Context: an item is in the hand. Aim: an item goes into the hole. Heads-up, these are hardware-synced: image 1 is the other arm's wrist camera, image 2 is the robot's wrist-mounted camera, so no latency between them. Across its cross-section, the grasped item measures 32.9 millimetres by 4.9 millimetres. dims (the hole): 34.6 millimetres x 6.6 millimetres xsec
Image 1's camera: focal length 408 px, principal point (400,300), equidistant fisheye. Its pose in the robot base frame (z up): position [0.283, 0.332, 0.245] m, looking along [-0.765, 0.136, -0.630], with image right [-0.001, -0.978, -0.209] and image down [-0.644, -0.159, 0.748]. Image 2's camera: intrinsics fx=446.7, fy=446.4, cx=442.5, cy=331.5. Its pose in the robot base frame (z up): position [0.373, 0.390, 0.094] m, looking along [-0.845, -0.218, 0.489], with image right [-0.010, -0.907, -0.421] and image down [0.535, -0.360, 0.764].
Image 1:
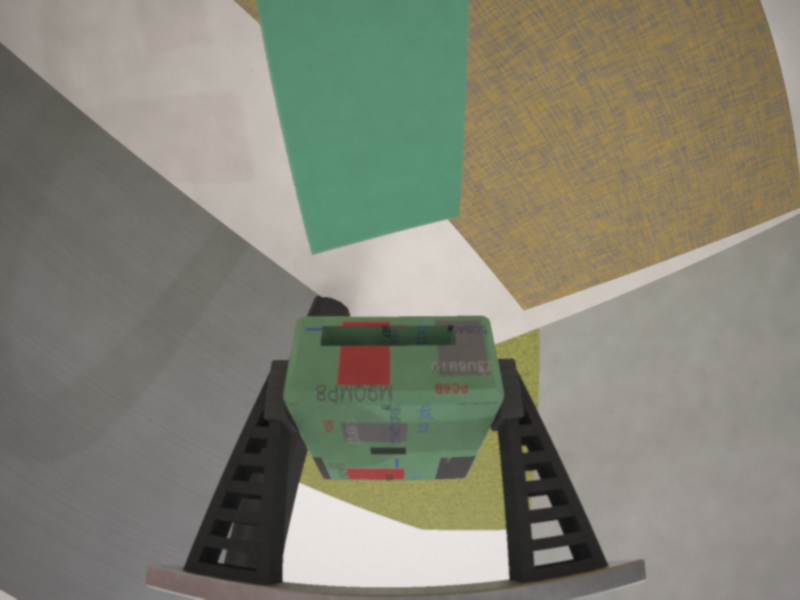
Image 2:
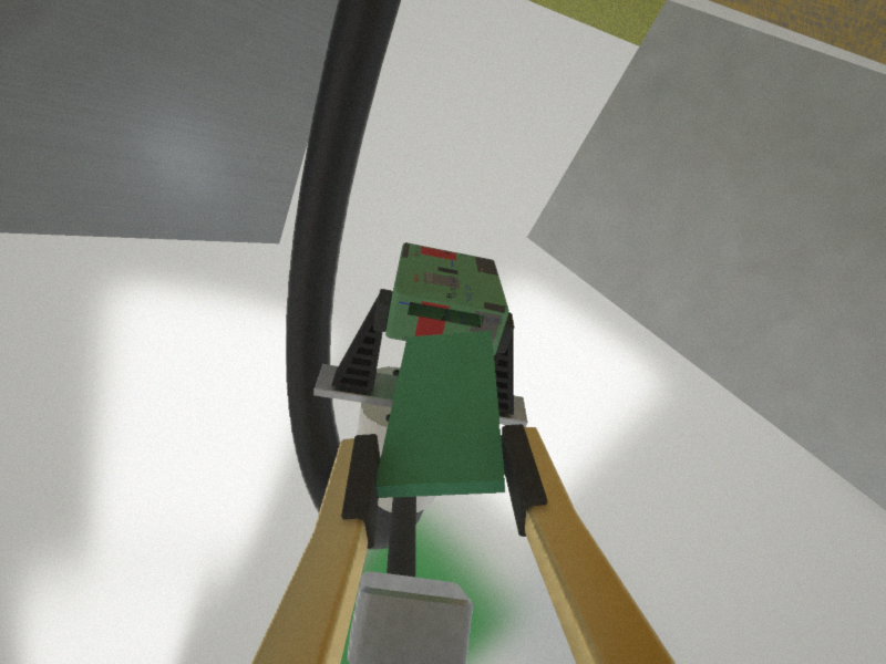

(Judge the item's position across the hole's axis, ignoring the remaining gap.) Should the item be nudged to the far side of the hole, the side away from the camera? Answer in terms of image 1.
No
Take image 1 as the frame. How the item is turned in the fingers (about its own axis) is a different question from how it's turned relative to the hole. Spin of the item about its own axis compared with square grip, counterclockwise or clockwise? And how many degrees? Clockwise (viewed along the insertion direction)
counterclockwise, 5°
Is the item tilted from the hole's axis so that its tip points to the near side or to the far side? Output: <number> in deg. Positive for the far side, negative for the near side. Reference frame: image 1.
2
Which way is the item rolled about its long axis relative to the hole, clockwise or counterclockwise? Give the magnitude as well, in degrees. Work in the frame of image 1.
counterclockwise, 19°
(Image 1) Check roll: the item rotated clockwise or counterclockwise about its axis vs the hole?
counterclockwise
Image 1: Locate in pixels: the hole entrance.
(388,335)
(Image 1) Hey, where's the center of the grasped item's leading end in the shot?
(384,228)
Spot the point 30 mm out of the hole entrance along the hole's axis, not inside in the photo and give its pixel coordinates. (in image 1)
(386,244)
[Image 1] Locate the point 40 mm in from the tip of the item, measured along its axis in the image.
(369,40)
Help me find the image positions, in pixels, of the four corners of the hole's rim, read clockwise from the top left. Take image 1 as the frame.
(322,325), (453,325), (456,345), (320,345)
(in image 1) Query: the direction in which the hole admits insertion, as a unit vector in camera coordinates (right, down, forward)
[-0.01, 0.68, 0.74]
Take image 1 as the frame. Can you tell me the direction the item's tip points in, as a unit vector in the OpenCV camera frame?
[0.04, 0.65, 0.76]
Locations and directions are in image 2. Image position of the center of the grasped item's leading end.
(449,338)
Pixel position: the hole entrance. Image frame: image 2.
(446,315)
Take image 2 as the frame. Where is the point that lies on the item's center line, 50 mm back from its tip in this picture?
(443,429)
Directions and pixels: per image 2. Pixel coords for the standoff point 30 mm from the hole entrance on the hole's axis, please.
(447,350)
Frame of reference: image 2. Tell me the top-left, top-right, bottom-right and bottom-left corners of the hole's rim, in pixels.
(409,301), (484,315), (481,327), (407,314)
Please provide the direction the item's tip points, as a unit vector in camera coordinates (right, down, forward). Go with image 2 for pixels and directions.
[0.05, -0.52, 0.85]
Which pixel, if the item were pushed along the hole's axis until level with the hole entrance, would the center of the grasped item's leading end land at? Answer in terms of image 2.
(448,304)
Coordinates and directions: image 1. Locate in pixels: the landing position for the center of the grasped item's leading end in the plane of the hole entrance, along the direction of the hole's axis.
(386,319)
